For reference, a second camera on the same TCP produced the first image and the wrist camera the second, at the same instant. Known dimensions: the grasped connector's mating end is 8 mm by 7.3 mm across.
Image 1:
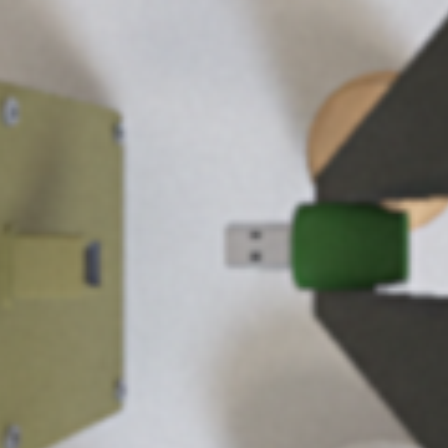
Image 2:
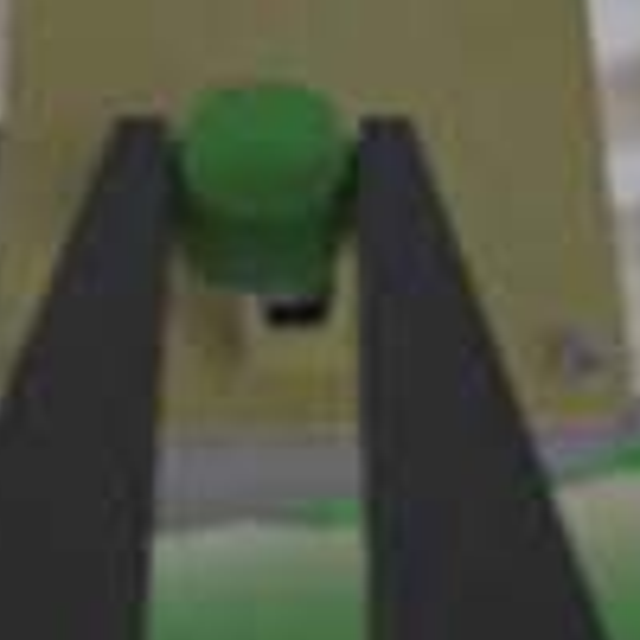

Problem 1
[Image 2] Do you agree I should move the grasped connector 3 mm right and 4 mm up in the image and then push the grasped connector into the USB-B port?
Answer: Yes. It's already straight, so go ahead.
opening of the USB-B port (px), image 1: (92, 264)
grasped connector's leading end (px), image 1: (228, 245)
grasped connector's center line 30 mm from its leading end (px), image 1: (404, 247)
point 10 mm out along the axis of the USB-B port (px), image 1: (145, 265)
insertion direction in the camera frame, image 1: [-0.97, 0.00, 0.23]
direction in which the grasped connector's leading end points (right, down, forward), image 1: [-0.97, 0.00, 0.24]
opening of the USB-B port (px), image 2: (296, 290)
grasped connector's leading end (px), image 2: (262, 257)
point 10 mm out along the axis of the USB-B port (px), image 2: (297, 263)
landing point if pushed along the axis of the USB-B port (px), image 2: (261, 327)
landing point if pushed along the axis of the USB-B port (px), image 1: (84, 245)
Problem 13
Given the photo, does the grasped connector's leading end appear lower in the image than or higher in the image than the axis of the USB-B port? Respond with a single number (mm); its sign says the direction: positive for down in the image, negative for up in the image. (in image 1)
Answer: -3
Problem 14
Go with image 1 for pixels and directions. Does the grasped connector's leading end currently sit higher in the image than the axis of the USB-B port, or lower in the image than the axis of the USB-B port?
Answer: higher
